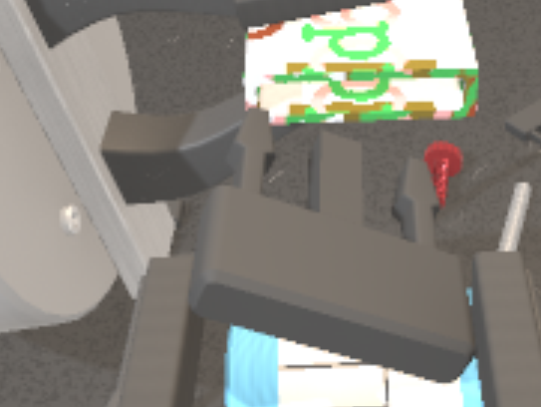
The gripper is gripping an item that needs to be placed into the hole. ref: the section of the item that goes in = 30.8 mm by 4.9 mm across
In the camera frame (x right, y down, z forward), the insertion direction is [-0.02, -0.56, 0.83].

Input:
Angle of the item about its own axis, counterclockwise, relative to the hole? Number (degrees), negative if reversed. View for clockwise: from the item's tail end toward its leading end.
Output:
-24
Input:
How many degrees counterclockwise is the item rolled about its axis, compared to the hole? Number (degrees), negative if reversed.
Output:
-24
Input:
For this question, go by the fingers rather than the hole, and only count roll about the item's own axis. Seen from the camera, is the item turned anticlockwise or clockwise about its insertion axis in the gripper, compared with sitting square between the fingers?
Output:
Clockwise
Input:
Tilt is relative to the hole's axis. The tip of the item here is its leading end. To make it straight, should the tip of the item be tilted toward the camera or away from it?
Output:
The tip should be tilted 2° toward the camera.
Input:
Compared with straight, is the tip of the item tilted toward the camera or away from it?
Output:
The tip is tilted 2° away from the camera.
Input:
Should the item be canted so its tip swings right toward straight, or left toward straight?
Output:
Left
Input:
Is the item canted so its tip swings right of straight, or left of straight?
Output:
Right
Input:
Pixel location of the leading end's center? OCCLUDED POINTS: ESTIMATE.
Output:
[334, 146]
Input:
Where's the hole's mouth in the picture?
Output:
[361, 96]
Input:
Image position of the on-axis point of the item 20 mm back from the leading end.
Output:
[334, 244]
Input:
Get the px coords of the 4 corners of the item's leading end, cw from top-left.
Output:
[250, 104], [428, 162], [414, 186], [238, 129]
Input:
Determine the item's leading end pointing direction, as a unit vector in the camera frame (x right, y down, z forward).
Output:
[0.01, -0.54, 0.84]
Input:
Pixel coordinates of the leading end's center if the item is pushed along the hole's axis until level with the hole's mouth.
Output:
[332, 99]
